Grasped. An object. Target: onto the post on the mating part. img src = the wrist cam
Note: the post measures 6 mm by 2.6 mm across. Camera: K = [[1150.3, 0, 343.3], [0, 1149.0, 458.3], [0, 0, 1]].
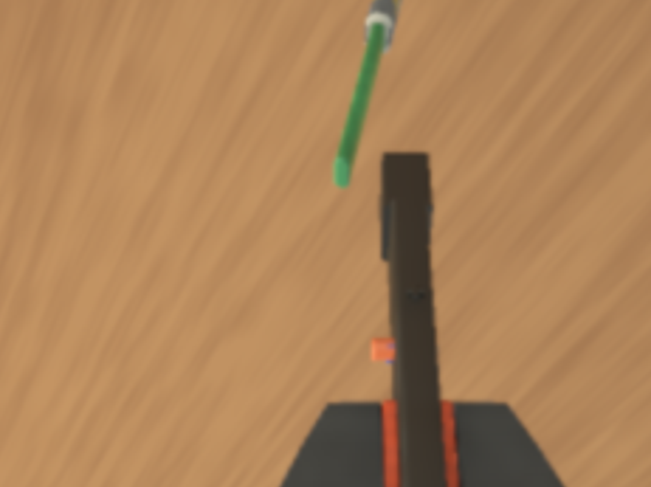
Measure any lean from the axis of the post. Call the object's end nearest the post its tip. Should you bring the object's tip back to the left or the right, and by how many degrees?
The right, 8.9°
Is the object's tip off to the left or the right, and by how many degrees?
The left, 8.9°
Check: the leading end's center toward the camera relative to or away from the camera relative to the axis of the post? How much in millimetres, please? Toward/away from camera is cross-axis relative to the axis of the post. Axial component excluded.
Toward, 4 mm
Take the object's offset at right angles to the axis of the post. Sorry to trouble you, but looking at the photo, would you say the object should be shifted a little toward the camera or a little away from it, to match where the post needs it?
away
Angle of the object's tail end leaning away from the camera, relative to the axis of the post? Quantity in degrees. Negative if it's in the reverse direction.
+0.3
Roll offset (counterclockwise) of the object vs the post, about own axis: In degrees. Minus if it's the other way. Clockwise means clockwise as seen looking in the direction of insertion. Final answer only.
-0.1
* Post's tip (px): (341, 174)
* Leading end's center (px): (403, 179)
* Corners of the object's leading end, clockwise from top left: (381, 150), (429, 151), (425, 207), (379, 206)
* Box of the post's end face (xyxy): [333, 158, 349, 189]
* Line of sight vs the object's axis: 36.8 degrees
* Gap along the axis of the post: 3 mm
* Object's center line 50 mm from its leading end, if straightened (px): (359, 401)
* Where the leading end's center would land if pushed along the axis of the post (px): (406, 167)
